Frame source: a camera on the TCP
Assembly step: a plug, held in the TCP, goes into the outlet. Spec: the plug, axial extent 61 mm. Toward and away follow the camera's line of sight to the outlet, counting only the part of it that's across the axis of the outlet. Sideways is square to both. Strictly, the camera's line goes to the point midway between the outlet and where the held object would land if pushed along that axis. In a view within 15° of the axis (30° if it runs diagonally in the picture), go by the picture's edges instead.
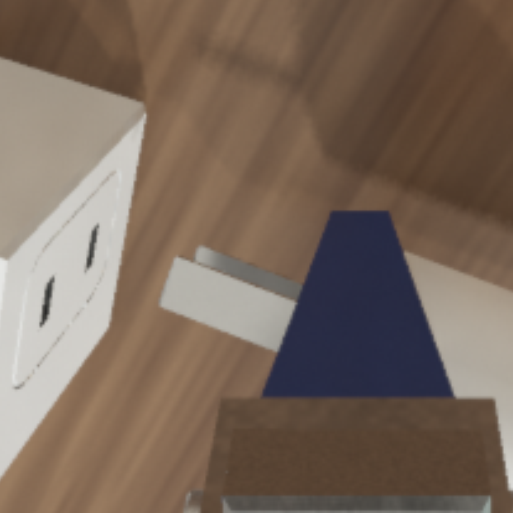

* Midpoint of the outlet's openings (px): (70, 273)
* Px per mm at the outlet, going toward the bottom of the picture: 8.0
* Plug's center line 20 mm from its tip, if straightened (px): (325, 321)
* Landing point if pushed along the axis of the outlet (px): (77, 238)
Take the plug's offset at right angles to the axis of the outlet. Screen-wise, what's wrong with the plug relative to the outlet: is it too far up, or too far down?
It's too far up on the screen.
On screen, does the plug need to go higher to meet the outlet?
No
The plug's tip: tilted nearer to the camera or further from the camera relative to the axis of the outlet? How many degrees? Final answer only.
Nearer, 2°
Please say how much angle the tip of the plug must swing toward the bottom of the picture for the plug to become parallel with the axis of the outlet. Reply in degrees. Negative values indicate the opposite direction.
2
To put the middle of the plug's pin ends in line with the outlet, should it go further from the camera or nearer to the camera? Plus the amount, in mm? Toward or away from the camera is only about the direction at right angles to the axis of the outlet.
Further, 3.0 mm
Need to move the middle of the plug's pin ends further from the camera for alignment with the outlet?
Yes
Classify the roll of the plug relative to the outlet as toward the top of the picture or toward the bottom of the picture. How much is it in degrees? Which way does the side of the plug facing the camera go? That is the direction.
Up, 27°
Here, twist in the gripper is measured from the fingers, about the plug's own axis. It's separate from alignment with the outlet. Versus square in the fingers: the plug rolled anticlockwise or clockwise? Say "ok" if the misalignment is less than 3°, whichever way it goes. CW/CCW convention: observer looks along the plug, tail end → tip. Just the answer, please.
Clockwise
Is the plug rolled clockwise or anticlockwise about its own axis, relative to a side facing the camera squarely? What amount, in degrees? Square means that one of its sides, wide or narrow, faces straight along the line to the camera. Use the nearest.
Anticlockwise, 11°
